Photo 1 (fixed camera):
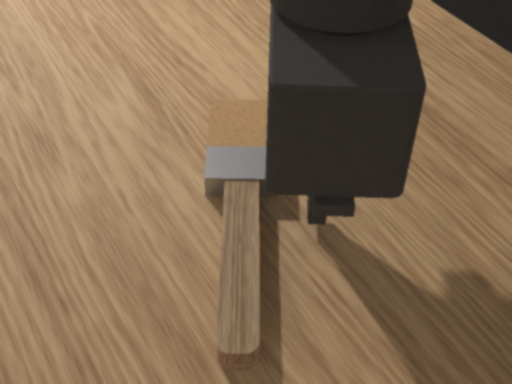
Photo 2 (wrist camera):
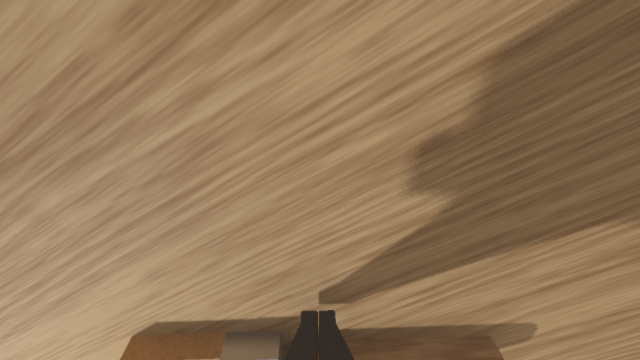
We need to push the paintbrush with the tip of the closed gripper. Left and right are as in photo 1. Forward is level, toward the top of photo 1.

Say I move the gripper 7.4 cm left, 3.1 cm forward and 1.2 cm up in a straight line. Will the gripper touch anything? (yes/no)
yes
